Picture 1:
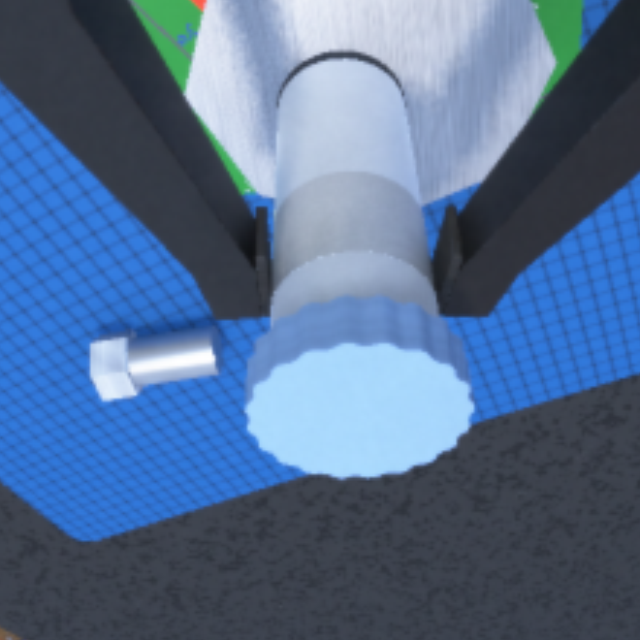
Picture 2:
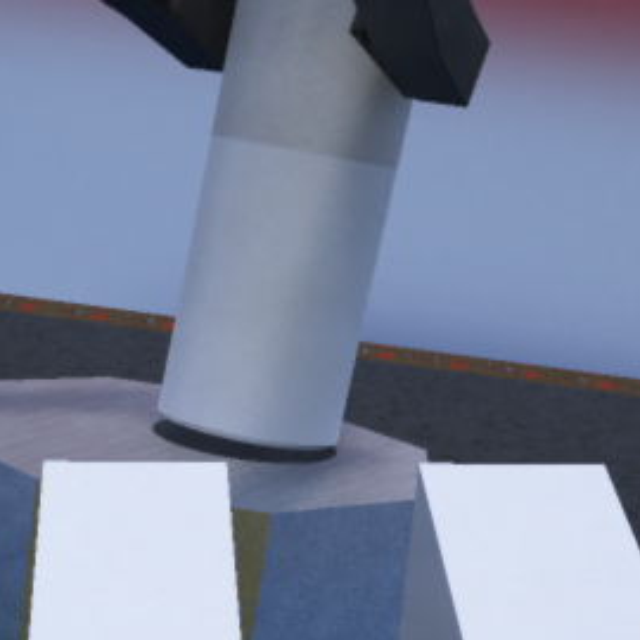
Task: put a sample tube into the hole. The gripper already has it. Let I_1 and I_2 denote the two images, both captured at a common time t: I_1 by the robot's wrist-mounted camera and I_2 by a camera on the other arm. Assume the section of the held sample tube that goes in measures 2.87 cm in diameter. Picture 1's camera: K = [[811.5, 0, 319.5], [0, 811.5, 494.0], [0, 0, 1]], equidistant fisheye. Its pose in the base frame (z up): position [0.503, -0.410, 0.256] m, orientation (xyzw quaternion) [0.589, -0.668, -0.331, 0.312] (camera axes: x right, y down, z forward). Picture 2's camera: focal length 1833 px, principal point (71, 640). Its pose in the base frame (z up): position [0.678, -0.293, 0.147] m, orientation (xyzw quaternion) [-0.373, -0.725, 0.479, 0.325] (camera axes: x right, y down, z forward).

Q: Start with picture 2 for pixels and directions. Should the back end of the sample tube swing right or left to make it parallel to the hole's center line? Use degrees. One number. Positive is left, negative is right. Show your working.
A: Leading end at (245, 430)
50 mm back along its center line: (313, 106)
If it were straight, that would be at (294, 103)
The difference has a component of 19.1 px right
At about 6.68 px/mm, that's 19.1 / 6.68 = 2.9 mm
Its back end leans asin(2.9 / 50) = 3° that way, so its leading end points left
So: +3

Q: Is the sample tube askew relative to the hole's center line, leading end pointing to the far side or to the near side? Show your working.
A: If it were straight, the sample tube would be seen about 78° from end-on
It's seen about 82° from end-on
Its back end leans 82 - 78 = 4° to the far side, so its leading end points to the near side
So: Near side
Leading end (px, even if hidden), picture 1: (341, 110)
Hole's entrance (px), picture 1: (341, 107)
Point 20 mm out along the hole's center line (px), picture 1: (345, 149)
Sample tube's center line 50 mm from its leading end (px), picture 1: (350, 254)
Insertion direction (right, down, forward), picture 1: [-0.03, -0.81, 0.59]
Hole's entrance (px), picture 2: (244, 439)
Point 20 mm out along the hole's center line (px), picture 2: (263, 313)
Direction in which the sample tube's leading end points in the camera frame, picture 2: [-0.18, 0.95, 0.26]
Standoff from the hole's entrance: 1.4 mm
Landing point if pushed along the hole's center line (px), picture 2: (244, 439)
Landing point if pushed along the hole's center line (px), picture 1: (341, 107)
